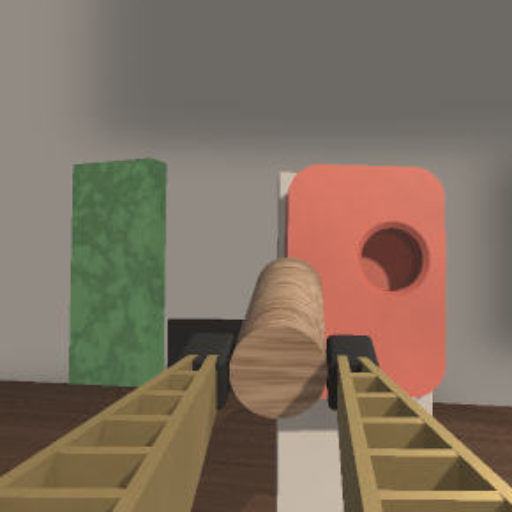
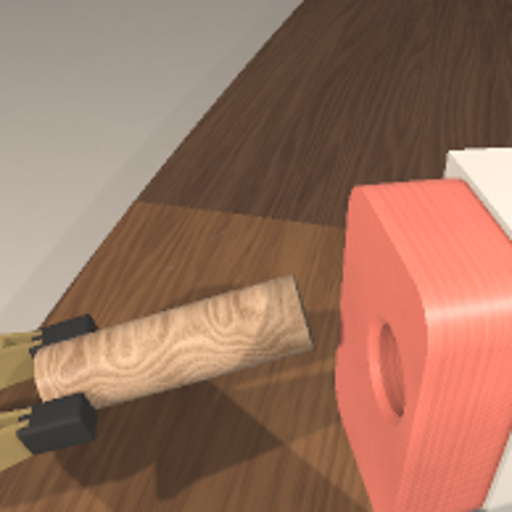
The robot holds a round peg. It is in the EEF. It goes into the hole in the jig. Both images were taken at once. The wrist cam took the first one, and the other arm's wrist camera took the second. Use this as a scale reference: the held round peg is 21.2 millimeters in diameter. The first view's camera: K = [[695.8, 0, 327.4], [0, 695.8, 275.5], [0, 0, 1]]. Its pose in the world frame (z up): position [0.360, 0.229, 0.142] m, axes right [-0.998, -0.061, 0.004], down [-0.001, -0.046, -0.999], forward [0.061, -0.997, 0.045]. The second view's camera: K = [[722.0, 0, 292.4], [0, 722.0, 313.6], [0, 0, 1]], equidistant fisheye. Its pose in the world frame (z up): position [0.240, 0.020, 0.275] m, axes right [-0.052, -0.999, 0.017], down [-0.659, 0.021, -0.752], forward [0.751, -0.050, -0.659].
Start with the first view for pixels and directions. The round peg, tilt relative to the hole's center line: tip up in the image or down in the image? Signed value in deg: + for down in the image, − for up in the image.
-15
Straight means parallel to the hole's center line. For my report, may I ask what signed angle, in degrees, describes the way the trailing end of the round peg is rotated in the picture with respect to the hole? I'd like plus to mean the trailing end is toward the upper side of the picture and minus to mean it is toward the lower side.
-15°
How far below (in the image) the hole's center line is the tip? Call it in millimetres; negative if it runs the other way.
10.7
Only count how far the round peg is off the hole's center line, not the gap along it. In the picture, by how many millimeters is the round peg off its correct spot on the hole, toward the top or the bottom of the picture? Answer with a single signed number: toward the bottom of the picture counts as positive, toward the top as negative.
+10.7 mm
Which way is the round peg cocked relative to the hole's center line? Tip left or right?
right
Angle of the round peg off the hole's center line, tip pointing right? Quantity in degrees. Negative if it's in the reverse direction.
5
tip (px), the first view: x=288, y=289
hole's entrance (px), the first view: x=393, y=259
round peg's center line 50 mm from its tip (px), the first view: x=282, y=337
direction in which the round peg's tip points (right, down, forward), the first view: [-0.02, -0.22, 0.98]
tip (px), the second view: x=304, y=311
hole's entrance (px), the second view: x=385, y=371
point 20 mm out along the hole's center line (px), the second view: x=299, y=384
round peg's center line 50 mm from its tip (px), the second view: x=131, y=360
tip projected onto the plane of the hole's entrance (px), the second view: x=340, y=306
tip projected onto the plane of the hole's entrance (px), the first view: x=287, y=290
